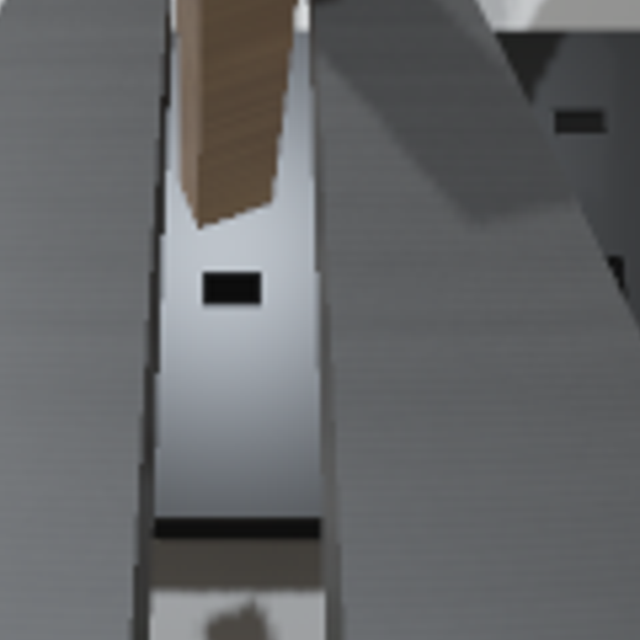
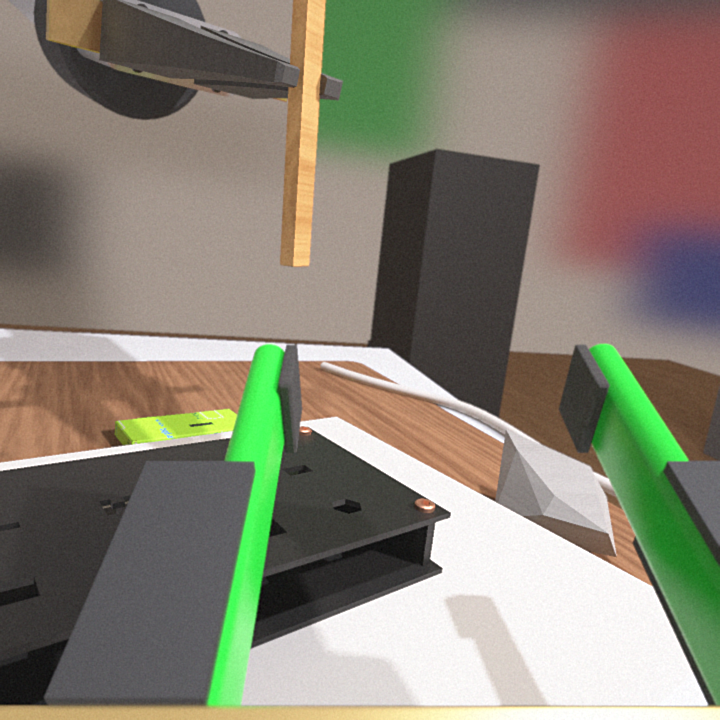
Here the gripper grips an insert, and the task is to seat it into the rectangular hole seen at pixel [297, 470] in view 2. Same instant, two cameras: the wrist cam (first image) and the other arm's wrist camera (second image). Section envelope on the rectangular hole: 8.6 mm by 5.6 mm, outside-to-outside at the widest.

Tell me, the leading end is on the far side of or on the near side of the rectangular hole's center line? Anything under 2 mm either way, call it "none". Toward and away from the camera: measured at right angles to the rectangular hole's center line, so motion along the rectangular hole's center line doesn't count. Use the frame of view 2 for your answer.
far side
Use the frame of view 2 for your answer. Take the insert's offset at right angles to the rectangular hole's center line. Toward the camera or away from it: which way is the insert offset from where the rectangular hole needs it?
Away
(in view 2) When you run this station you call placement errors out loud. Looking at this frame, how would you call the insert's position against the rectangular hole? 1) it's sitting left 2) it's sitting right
1
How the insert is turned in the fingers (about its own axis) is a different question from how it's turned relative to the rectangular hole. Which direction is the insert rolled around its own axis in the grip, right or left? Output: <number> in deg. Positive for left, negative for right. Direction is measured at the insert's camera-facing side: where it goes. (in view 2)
-22
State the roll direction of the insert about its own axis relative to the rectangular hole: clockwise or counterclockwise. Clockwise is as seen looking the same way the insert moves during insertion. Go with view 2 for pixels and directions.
counterclockwise
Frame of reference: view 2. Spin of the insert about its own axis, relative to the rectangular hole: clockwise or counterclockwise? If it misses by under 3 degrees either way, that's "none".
counterclockwise
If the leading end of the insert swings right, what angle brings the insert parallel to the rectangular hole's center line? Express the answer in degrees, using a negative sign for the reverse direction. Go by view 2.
-1
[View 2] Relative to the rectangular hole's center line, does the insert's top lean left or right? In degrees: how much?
left, 1 degree
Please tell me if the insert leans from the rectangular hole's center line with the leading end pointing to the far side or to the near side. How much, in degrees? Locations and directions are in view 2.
far side, 1 degree
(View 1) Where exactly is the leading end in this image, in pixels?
(226, 196)
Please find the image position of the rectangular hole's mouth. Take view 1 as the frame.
(232, 288)
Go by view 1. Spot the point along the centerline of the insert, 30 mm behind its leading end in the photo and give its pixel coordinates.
(233, 58)
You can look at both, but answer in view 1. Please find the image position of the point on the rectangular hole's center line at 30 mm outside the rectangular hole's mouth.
(231, 211)
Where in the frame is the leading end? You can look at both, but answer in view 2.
(294, 266)
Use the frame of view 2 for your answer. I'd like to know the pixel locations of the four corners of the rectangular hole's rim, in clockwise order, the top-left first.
(281, 469), (304, 464), (313, 471), (290, 475)
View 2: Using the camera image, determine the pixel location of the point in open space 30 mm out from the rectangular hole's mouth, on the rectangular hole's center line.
(305, 379)
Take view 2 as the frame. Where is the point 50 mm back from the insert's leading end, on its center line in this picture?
(304, 93)
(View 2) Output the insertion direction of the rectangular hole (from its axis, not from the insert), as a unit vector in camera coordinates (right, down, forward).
[-0.10, 0.97, 0.21]
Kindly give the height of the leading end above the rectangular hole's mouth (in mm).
63.6 mm
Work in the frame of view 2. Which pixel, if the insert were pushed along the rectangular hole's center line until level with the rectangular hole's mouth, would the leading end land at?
(279, 456)
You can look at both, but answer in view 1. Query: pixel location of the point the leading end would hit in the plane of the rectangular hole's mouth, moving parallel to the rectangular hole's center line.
(229, 368)
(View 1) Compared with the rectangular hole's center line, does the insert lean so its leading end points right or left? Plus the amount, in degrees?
left, 1 degree
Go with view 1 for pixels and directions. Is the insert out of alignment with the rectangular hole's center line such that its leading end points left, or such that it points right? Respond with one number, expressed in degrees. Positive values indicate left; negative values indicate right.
1
